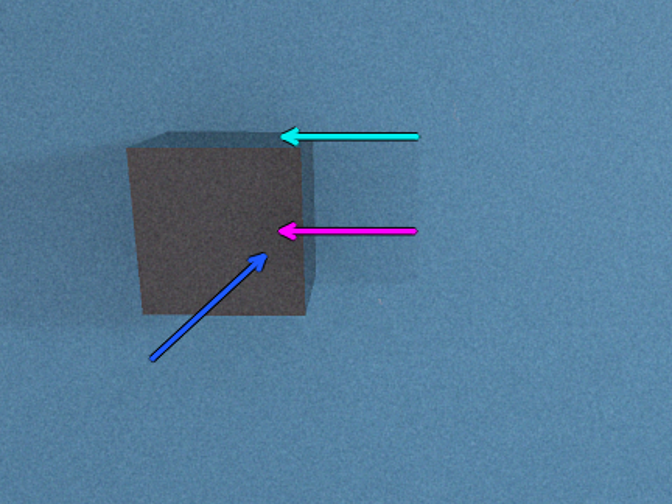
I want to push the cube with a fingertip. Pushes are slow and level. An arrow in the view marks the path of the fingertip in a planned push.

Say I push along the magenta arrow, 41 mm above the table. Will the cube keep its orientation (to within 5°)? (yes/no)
yes
